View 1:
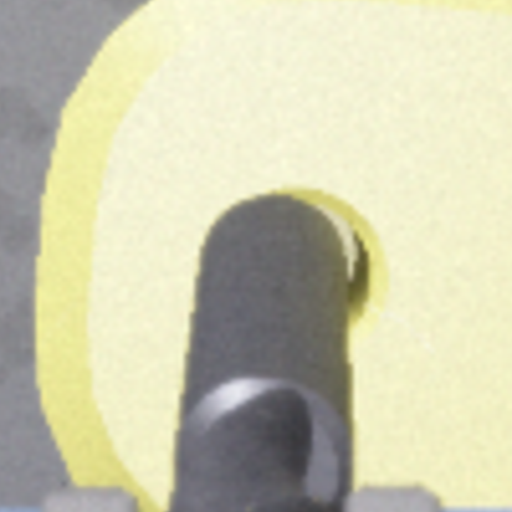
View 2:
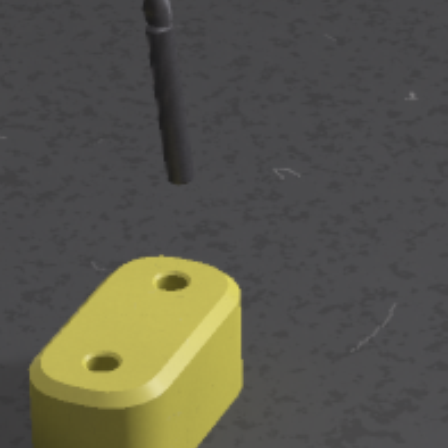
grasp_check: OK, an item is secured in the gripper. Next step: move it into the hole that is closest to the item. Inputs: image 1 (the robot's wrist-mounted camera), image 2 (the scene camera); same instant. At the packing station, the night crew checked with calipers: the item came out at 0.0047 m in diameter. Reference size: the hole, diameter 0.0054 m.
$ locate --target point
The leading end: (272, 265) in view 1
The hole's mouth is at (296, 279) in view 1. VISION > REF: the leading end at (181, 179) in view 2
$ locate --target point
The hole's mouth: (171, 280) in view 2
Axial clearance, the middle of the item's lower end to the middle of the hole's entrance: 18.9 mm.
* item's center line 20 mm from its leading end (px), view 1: (266, 403)
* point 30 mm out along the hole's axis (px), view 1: (324, 350)
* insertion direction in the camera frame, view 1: [-0.04, -0.15, 0.99]
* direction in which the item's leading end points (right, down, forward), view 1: [-0.01, -0.27, 0.96]
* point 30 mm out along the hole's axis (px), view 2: (167, 122)
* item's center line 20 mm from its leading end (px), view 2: (165, 69)
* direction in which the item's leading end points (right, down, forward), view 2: [0.13, 0.92, 0.36]
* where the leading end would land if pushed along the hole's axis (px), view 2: (184, 278)
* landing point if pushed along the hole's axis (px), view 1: (260, 230)

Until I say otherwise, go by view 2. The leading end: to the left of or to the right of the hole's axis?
right

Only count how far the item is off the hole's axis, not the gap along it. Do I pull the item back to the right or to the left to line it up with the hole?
left

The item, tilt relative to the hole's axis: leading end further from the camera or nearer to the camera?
nearer

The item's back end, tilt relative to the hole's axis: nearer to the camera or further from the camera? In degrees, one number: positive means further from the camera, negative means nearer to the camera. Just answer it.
4

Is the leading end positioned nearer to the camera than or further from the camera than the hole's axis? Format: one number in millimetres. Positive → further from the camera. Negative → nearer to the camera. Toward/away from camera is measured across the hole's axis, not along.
0.6

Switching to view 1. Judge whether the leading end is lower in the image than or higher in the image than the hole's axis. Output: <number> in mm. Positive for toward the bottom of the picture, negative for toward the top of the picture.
-1.7

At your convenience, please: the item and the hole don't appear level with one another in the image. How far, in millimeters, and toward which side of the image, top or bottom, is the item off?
Toward the top, 1.7 mm
